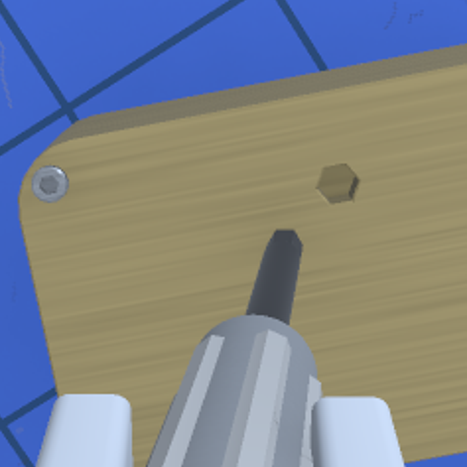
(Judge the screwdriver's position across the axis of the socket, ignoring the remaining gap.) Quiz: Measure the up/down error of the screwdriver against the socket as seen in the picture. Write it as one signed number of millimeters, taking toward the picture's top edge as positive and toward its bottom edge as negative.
-8 mm
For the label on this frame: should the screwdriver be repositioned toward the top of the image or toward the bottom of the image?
Top
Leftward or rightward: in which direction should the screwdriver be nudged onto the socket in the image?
Rightward
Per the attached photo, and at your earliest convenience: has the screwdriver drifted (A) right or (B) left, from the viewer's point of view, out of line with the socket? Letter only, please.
B
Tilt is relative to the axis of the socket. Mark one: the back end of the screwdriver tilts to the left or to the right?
left
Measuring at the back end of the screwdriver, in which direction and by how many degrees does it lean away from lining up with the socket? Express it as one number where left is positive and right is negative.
+5°
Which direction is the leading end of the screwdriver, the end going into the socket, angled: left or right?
right
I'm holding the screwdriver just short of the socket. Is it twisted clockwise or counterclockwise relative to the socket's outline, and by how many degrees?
Clockwise, 12 degrees.
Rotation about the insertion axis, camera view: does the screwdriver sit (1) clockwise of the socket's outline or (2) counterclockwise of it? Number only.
1
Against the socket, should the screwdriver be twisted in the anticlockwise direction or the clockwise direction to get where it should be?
anticlockwise
